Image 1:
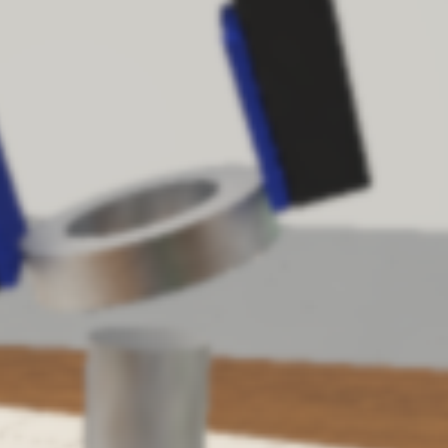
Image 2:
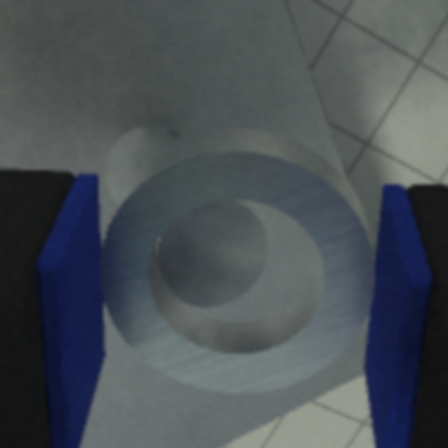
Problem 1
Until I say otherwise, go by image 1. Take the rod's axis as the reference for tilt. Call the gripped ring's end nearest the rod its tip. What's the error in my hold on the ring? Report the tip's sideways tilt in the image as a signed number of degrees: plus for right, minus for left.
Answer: 19°
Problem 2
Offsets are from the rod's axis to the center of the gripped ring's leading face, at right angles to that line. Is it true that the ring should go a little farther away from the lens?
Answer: No
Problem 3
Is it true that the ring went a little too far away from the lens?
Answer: Yes
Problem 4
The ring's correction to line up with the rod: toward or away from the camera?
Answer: Toward
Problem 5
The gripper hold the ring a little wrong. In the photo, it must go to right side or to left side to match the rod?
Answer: Left side
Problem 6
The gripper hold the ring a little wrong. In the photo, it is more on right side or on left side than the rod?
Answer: Right side
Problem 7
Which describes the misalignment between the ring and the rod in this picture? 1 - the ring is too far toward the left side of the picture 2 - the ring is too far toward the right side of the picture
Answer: 2
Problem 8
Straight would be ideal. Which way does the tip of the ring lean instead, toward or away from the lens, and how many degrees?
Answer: Away from the lens, 5°
